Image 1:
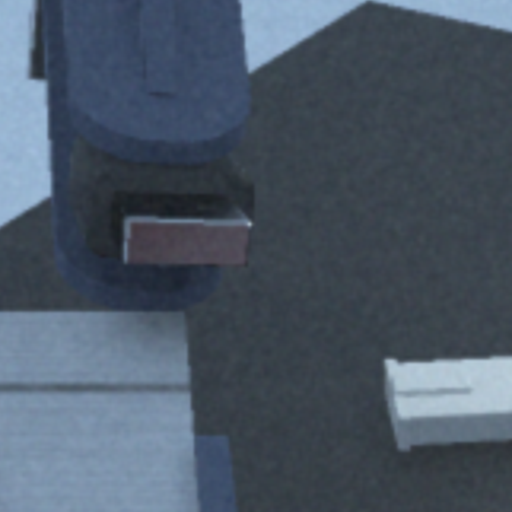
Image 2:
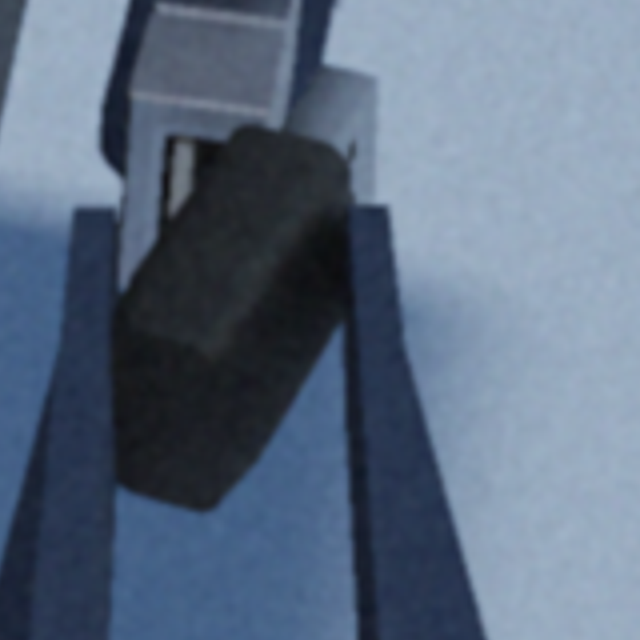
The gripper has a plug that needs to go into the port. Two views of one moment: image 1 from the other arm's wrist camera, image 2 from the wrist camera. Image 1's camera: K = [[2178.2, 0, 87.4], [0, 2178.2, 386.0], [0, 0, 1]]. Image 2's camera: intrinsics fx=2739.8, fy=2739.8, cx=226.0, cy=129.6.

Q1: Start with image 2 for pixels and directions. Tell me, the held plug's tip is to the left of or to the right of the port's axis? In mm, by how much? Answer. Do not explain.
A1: 11.2 mm right
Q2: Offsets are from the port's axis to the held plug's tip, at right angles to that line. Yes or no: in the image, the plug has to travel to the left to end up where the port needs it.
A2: Yes
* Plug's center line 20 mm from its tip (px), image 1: [159, 197]
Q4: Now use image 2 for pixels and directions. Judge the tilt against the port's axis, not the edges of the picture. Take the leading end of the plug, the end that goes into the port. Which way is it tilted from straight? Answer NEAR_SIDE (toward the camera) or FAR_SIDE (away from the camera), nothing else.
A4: NEAR_SIDE
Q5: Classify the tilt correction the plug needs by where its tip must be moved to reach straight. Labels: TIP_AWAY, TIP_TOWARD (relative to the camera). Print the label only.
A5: TIP_AWAY
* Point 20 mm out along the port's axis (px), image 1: [87, 253]
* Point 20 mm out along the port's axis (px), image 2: [155, 351]
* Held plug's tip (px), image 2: [350, 131]
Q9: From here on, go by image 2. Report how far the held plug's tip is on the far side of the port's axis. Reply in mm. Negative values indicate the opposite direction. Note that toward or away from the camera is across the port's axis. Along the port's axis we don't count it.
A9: -10.3
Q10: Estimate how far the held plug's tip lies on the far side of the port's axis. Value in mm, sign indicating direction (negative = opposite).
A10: -10.3
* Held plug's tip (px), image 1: [187, 243]
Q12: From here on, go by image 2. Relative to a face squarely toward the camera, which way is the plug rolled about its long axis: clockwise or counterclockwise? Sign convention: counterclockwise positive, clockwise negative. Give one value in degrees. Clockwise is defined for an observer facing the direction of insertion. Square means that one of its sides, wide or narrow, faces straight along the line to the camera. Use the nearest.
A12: 25
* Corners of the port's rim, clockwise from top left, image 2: [164, 131], [227, 140], [214, 271], [153, 262]
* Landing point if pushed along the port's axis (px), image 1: [188, 251]
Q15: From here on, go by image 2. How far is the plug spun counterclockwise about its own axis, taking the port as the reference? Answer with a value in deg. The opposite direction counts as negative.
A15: 4
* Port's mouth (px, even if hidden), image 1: [87, 357]
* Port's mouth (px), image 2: [189, 202]
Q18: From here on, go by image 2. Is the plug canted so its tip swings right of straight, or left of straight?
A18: Right
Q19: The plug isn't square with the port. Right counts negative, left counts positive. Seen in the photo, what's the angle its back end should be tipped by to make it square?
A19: -16°
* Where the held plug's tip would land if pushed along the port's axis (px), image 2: [351, 120]
